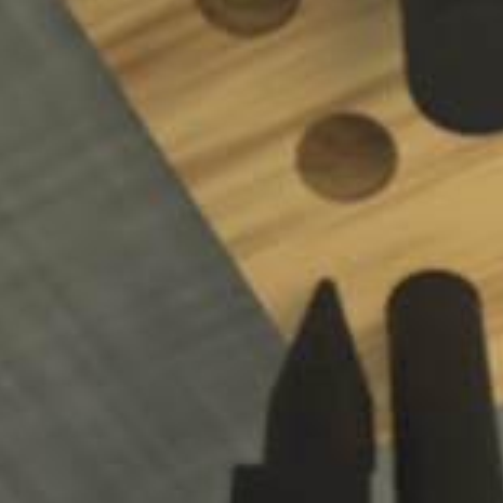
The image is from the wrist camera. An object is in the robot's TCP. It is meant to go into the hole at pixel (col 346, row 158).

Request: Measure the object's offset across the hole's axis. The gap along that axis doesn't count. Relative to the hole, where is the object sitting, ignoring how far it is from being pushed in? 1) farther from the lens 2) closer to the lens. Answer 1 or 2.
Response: 1

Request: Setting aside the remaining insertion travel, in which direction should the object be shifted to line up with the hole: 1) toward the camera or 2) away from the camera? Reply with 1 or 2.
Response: 1

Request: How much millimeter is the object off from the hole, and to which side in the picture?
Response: 2.1 mm to the left
